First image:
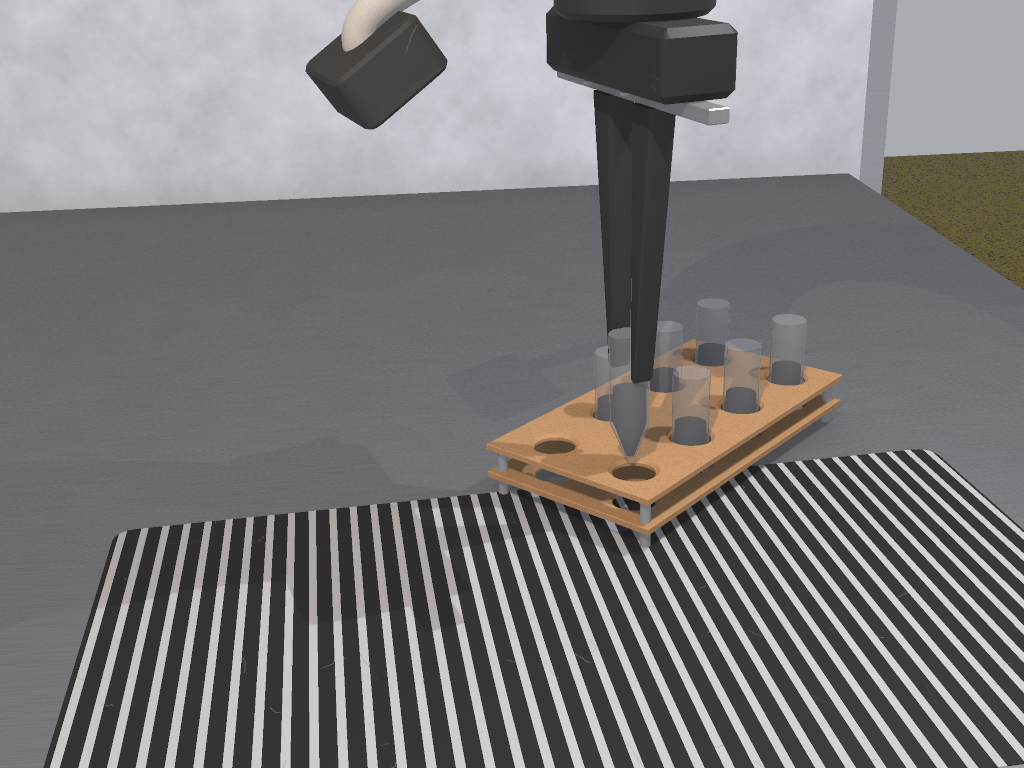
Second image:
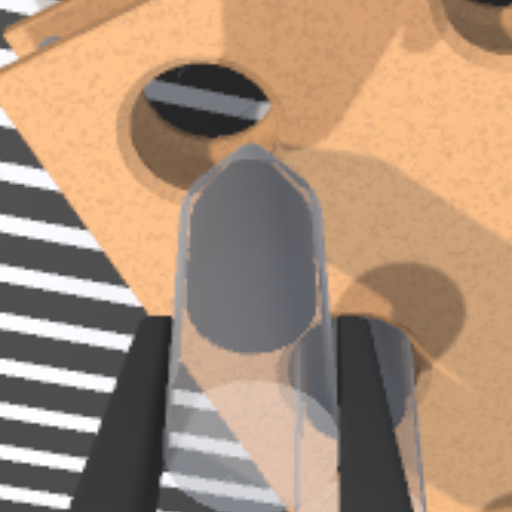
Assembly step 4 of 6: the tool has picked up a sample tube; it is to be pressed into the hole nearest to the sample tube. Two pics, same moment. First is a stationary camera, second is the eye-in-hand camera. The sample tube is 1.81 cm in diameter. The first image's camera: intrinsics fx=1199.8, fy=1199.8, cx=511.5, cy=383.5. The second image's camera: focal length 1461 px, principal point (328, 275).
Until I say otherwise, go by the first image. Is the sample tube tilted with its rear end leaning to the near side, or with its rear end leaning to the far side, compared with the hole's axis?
far side
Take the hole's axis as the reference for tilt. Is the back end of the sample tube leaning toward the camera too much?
No
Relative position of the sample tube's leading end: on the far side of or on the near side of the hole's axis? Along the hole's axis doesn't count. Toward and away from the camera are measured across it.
far side
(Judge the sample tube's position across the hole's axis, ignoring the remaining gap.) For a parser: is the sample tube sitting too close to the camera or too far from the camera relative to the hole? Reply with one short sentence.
It is too far from the camera.
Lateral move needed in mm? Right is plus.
2 mm
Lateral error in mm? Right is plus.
-2 mm
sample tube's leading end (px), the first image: (630, 456)
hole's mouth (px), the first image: (633, 469)
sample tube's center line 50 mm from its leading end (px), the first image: (628, 355)
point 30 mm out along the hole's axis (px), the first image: (634, 410)
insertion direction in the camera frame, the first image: [0.03, 0.92, 0.38]
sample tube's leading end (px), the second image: (250, 157)
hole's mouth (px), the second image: (203, 135)
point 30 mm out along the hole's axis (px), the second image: (188, 255)
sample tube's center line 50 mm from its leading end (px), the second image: (252, 387)
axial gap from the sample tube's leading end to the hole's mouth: 4 mm
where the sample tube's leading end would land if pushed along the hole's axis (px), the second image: (251, 144)
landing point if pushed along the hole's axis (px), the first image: (630, 463)
